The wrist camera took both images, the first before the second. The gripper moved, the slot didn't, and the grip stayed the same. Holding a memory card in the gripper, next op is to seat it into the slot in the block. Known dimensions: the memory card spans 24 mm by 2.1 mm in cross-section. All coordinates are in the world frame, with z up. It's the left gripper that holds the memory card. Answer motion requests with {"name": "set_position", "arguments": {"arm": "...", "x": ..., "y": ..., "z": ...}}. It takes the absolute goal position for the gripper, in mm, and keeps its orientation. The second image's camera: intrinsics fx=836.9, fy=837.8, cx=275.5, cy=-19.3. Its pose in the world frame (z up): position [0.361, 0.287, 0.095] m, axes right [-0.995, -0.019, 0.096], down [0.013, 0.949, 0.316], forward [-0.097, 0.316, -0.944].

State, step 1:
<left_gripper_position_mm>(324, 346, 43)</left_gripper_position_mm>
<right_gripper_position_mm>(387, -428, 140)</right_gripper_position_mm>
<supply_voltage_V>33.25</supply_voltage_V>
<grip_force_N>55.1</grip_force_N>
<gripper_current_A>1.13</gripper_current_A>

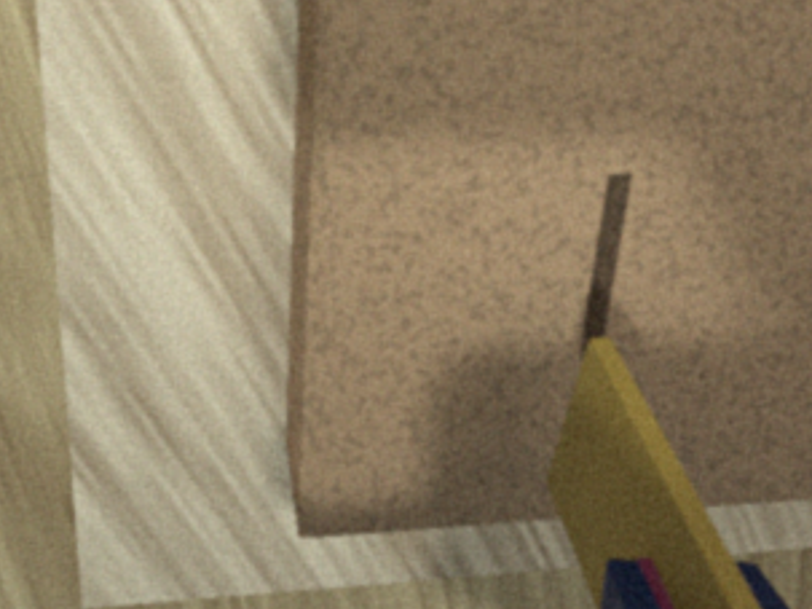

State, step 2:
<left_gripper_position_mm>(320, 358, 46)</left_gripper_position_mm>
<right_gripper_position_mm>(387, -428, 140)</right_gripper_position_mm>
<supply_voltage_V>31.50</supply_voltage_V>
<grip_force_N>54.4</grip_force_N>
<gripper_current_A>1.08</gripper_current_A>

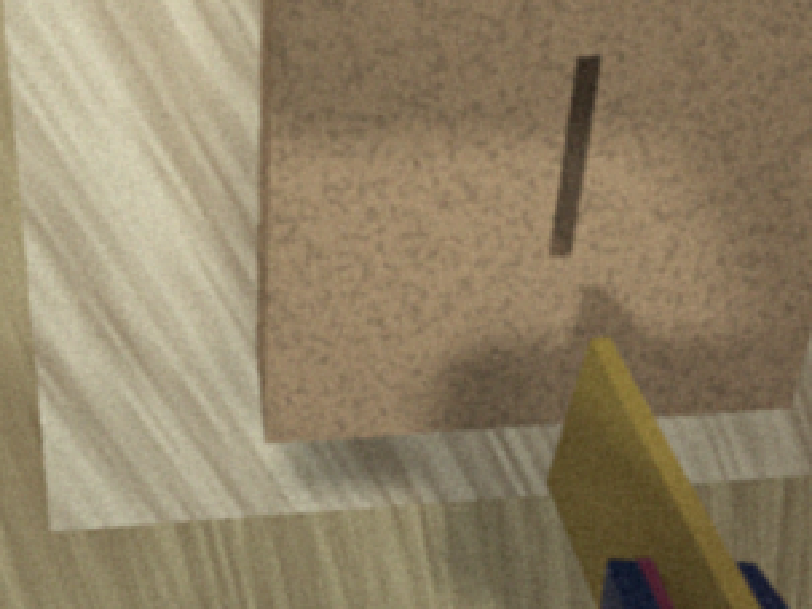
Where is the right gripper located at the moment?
(387, -428, 140)

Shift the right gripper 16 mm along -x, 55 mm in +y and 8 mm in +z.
{"name": "set_position", "arguments": {"arm": "right", "x": 371, "y": -373, "z": 148}}

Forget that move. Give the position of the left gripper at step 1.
(324, 346, 43)
